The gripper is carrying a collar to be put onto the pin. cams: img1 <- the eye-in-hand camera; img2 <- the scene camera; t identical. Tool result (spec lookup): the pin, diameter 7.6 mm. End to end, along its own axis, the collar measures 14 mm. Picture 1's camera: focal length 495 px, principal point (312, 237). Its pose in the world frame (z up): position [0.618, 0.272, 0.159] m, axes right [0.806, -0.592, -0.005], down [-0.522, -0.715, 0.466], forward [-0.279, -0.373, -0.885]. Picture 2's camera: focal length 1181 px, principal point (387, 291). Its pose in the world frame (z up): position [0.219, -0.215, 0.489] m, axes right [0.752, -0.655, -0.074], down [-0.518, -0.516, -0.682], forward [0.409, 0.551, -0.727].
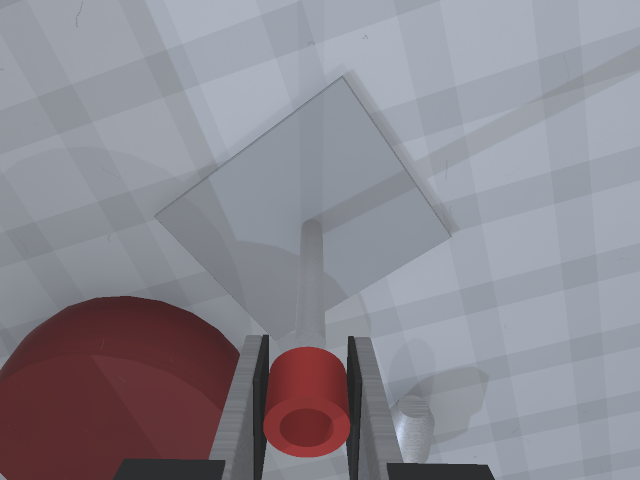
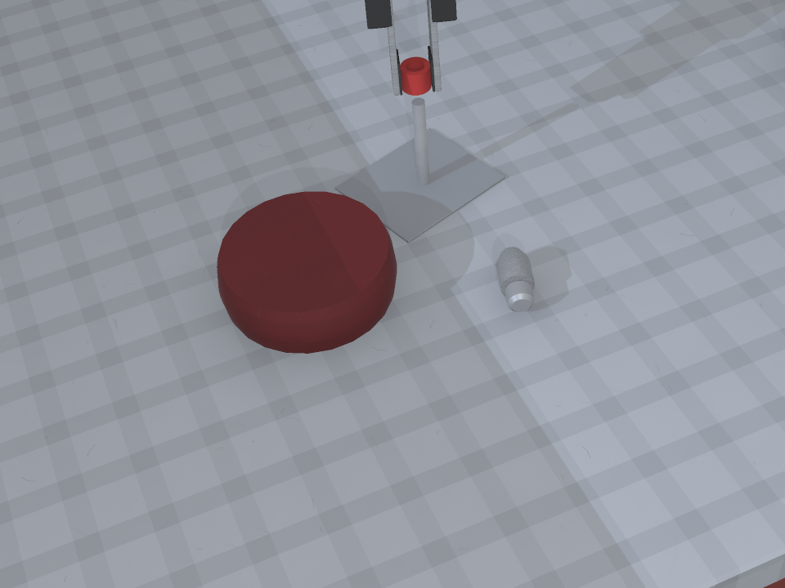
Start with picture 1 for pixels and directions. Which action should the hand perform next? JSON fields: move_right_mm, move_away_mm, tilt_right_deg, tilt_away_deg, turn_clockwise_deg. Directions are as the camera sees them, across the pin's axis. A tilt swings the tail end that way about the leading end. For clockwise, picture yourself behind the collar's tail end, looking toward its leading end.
{"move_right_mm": 0.5, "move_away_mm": 0.1, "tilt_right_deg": 0, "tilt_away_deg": 0, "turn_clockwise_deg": 0}
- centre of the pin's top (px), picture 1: (310, 344)
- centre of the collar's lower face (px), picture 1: (307, 375)
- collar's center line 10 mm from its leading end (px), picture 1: (307, 410)
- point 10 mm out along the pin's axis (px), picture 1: (309, 373)
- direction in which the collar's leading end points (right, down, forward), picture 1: [0.00, -0.47, 0.88]
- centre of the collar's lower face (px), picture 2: (416, 86)
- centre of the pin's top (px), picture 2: (418, 101)
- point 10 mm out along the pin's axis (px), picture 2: (417, 87)
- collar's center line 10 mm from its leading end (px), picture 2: (415, 72)
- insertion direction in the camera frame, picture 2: [0.07, 0.68, 0.73]
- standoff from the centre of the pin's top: 11 mm
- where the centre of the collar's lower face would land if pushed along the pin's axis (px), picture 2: (417, 101)
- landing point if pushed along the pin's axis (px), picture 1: (308, 344)
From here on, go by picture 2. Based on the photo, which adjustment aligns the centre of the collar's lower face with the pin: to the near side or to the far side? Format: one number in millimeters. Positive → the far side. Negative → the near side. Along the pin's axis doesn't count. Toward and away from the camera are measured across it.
0
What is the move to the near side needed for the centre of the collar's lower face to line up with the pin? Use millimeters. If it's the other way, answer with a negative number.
0
